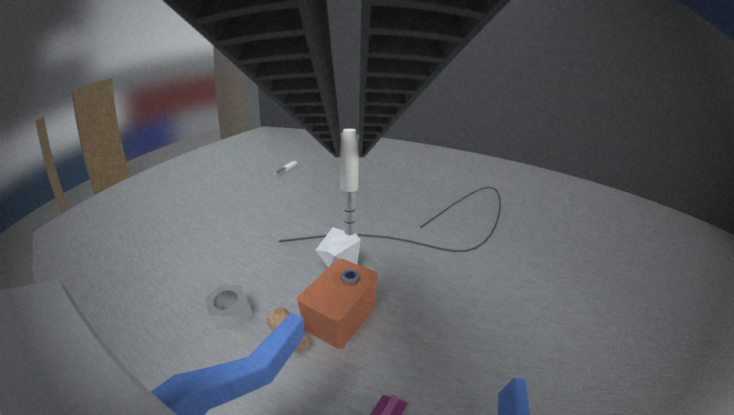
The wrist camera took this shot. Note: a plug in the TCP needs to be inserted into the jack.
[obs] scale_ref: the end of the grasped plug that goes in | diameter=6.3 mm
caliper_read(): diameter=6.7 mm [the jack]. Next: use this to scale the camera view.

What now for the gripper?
It's lined up and straight, so push it straight in.
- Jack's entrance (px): (350, 275)
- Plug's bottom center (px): (349, 233)
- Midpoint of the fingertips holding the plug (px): (349, 147)
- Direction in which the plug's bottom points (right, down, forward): [-0.03, 0.88, 0.48]
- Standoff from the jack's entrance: 34 mm
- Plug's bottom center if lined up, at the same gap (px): (349, 233)
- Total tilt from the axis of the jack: 0.1°
